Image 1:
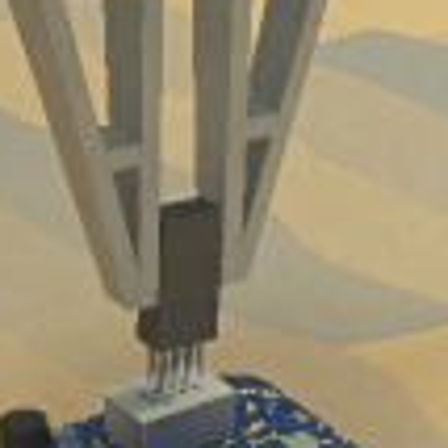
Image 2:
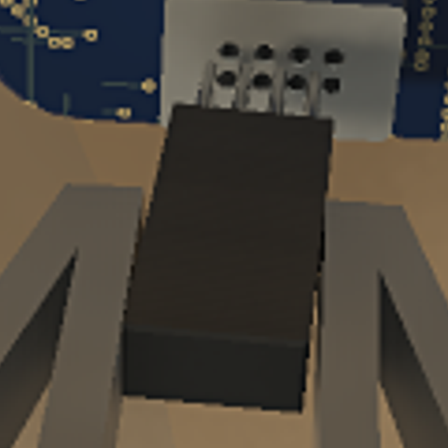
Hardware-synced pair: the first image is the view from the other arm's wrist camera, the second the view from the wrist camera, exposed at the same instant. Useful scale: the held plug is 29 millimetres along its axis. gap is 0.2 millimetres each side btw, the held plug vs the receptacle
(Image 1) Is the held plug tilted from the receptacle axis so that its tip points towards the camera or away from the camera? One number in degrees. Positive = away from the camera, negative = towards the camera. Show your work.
If it were straight, the held plug would be seen about 61° from end-on
It's seen about 63° from end-on
Its tail end leans 63 - 61 = 2° away from the camera, so its tip points towards the camera
So: -2
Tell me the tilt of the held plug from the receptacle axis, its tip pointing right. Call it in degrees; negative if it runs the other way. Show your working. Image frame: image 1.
Tip at (174, 378)
20 mm back along its center line: (180, 263)
If it were straight, that would be at (171, 265)
The difference has a component of 9.0 px right
At about 6.51 px/mm, that's 9.0 / 6.51 = 1.4 mm
Its tail end leans asin(1.4 / 20) = 4° that way, so its tip points left
So: -4
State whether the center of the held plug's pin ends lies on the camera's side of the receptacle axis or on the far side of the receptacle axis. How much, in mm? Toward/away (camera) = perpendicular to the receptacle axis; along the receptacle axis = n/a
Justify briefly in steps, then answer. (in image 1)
Image 1: tip at (174, 378), receptacle at (169, 390)
Image 2: tip at (262, 85), receptacle at (281, 69)
Let g be the gap along the axis, d the offset away from image 1's camera, and s the offset to the right in image 1
s ≈ 1.0 mm
In image 1 it looks 2.0 mm out along the axis: 0.87 g + 0.5 d = 2.0
In image 2 it looks -1.4 mm across the axis (right is positive): -0.57 d - 0.82 s = -1.4
Solving: g = 1.7 mm, d = 1.0 mm
So: 1.0 mm to the far side
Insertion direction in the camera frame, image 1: [-0.04, 0.86, 0.51]
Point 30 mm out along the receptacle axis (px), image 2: (275, 360)
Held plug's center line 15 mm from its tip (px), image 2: (239, 218)
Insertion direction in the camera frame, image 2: [-0.05, -0.56, 0.83]
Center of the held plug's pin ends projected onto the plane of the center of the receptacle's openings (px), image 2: (262, 71)
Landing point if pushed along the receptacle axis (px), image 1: (175, 387)
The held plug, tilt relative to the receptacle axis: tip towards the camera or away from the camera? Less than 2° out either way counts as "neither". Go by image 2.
neither
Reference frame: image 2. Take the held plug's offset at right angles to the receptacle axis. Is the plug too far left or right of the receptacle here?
left
